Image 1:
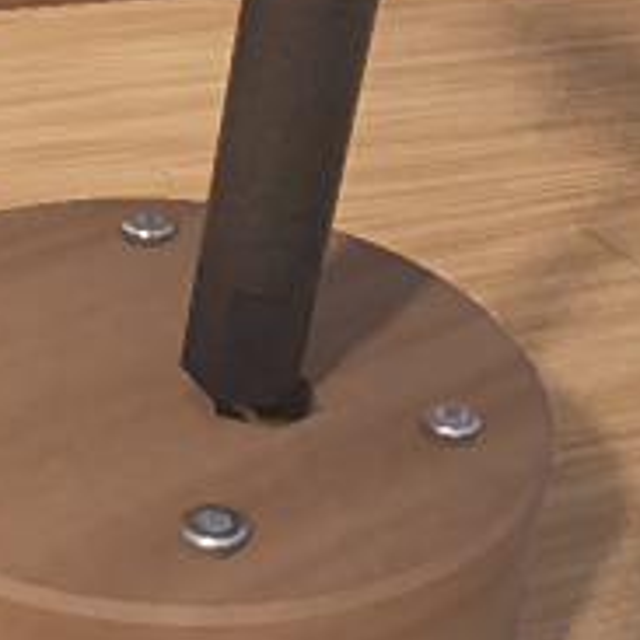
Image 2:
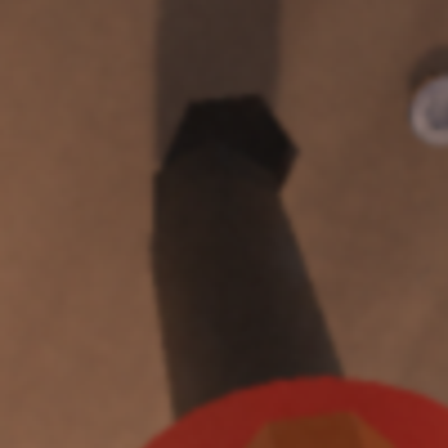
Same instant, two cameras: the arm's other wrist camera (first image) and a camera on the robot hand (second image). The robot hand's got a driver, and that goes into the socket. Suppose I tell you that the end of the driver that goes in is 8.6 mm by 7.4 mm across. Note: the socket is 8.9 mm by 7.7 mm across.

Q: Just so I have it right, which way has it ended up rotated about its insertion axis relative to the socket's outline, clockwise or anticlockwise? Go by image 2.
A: Anticlockwise
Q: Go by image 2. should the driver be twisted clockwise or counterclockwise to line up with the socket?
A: clockwise
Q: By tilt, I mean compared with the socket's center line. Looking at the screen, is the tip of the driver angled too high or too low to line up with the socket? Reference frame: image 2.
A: Too high
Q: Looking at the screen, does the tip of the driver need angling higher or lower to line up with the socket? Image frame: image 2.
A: Lower
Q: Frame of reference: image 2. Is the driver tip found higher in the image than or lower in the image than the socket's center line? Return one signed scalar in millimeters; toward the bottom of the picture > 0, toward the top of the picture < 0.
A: 2
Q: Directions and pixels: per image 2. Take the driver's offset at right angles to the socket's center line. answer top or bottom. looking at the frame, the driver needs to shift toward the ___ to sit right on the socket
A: top
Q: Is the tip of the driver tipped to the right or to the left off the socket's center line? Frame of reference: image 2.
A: left
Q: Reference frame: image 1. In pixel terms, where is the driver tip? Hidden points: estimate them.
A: x=239, y=376
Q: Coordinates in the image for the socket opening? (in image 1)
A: x=263, y=396
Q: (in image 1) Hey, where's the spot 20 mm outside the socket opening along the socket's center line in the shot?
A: x=291, y=147
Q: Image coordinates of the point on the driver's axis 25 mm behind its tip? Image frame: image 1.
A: x=297, y=67
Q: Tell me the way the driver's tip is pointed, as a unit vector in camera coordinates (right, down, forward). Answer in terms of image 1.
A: [-0.18, 0.84, 0.52]
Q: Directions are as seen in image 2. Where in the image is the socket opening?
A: x=230, y=159
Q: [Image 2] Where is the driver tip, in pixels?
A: x=211, y=205
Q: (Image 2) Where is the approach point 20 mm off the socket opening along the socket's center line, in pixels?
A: x=222, y=228
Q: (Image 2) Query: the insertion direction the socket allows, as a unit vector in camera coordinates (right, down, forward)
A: [0.09, -0.41, 0.91]
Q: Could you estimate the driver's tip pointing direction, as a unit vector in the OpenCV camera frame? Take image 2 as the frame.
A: [0.00, -0.45, 0.89]
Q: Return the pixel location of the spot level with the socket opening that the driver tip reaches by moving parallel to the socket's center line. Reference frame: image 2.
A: x=212, y=197
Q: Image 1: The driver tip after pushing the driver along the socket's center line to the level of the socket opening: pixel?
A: x=235, y=407
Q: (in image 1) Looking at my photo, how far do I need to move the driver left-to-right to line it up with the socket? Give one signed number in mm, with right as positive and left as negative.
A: +2 mm
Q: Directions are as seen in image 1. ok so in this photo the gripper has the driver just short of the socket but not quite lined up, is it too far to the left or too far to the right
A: too far to the left
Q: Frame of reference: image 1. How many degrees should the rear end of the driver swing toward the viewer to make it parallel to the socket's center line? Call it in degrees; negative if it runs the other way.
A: -4
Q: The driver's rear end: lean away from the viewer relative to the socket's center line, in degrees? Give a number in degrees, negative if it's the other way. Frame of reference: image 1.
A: -4
